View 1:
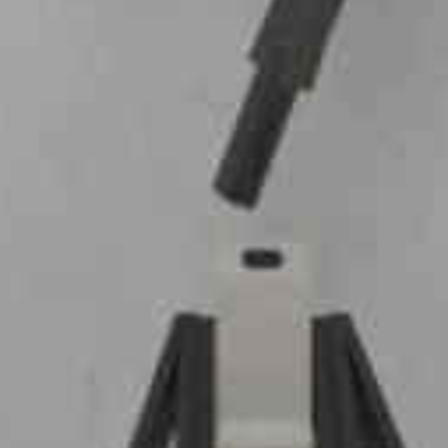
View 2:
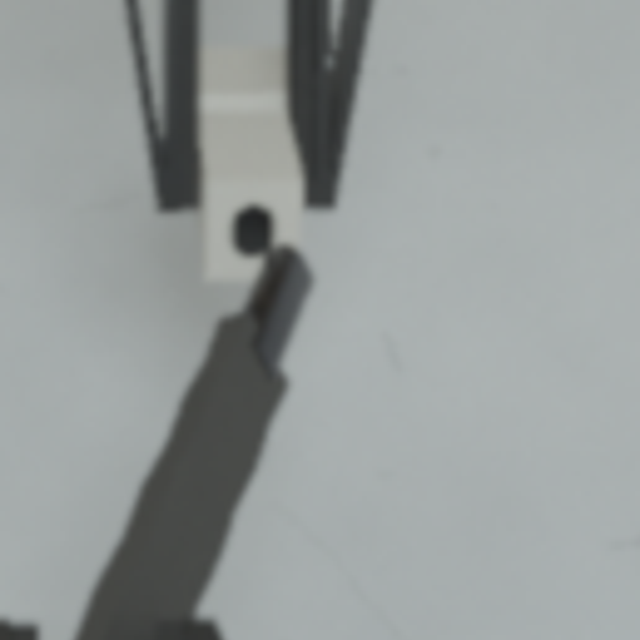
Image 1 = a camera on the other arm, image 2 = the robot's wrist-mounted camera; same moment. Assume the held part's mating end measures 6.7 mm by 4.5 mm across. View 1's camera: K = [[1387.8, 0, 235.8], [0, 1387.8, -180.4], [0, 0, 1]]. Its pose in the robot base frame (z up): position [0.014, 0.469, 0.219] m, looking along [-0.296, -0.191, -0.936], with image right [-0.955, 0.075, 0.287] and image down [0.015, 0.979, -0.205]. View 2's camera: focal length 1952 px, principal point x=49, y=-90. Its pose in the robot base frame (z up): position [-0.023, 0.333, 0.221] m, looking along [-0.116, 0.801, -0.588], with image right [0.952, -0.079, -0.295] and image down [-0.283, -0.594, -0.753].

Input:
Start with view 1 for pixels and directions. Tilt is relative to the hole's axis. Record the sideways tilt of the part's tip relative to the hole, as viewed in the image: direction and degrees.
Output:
Left, 20°
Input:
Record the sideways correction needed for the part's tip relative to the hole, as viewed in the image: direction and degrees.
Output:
Right, 20°
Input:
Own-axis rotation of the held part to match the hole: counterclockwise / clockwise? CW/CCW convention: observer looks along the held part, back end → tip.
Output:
Clockwise
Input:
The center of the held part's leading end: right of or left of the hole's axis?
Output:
Left
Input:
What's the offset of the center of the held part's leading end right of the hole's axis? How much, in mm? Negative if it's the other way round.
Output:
-3
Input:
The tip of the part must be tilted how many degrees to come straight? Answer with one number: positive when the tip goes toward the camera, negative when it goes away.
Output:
-3°
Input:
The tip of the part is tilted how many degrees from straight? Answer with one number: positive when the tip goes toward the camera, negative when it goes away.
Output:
+3°
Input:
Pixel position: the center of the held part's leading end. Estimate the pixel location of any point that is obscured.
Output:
x=233, y=197
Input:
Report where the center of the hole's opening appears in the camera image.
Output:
x=262, y=259
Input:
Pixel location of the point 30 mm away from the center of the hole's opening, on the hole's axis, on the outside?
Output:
x=262, y=7
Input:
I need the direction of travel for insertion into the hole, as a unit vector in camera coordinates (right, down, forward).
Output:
[0.00, 1.00, 0.05]
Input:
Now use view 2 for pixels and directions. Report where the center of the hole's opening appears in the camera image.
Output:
x=253, y=231
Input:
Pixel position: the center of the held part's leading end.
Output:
x=291, y=267
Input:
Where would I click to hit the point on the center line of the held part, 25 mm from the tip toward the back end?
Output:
x=230, y=408
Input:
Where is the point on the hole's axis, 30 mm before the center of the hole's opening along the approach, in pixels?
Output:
x=282, y=391
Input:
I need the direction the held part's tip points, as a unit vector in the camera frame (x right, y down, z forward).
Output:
[0.35, -0.41, 0.84]
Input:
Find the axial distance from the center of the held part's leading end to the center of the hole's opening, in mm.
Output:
7
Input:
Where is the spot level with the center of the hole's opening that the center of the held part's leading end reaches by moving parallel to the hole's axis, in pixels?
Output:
x=283, y=232
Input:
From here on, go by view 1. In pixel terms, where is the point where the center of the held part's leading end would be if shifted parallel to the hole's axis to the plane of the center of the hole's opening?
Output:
x=233, y=258
